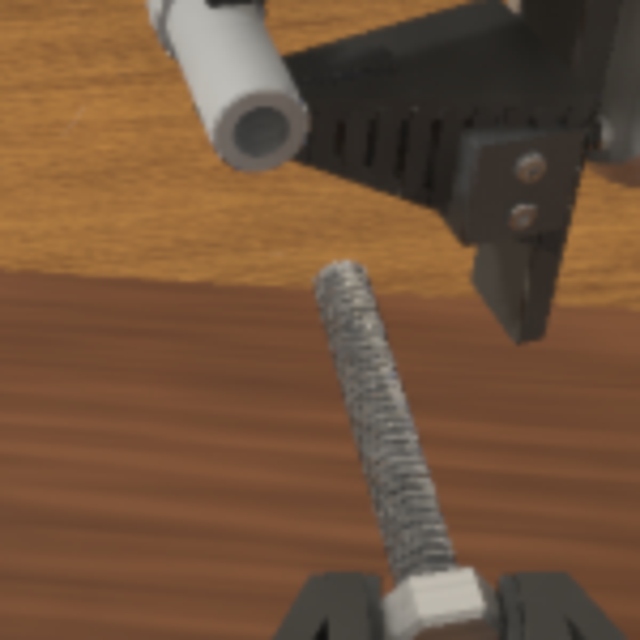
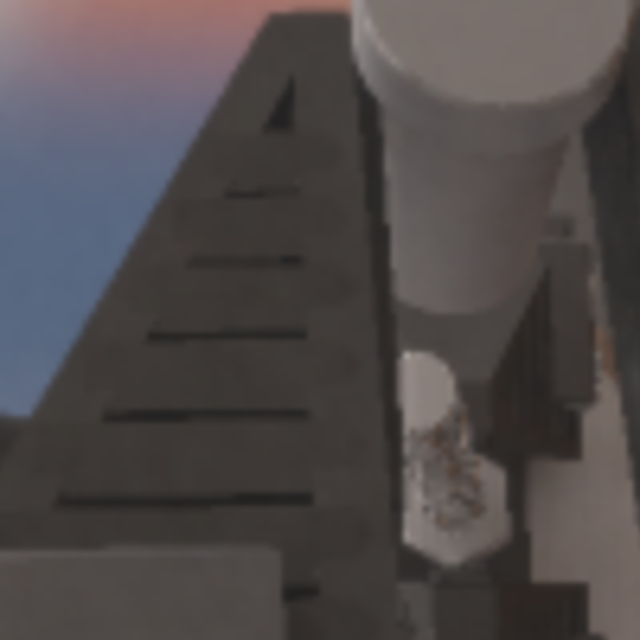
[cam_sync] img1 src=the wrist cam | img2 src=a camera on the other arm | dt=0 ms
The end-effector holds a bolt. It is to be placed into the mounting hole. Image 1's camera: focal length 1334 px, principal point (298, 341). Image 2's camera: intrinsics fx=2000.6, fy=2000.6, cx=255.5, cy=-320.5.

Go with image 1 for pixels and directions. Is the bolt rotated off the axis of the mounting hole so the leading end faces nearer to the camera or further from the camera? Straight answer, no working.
Nearer
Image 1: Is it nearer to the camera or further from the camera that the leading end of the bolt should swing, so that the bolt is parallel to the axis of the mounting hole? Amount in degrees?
Further, 7°
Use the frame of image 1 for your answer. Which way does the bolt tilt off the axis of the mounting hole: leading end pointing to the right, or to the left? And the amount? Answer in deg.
Right, 6°
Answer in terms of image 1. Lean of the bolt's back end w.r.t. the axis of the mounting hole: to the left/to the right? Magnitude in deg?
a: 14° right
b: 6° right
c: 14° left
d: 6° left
d
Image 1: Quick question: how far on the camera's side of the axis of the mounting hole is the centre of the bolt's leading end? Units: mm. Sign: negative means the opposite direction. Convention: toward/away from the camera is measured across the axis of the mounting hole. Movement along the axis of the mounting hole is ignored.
0
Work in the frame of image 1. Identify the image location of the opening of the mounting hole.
(261, 132)
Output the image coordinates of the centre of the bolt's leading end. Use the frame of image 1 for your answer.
(339, 279)
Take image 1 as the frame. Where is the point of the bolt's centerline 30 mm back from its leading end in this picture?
(413, 530)
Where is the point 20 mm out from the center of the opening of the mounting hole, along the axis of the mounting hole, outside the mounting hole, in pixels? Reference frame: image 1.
(307, 235)
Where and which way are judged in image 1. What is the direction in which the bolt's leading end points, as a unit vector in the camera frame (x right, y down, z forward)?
[-0.20, -0.77, 0.61]
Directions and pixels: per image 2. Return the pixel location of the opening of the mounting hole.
(447, 228)
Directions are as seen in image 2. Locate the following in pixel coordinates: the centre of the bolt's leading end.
(419, 390)
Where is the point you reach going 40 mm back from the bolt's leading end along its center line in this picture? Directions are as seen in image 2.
(455, 509)
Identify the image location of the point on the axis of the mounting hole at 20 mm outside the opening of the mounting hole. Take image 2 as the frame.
(425, 337)
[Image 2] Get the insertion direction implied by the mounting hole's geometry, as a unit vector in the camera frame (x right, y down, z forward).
[0.00, -0.62, -0.79]
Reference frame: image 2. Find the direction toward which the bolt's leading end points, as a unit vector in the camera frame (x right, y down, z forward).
[-0.15, -0.56, -0.81]
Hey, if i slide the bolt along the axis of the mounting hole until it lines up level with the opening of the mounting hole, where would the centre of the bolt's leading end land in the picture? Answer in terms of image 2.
(448, 246)
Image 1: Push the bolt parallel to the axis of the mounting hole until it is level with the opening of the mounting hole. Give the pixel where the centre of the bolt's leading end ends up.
(271, 131)
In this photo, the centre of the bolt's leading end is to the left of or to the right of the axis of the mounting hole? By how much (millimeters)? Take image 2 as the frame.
0 mm
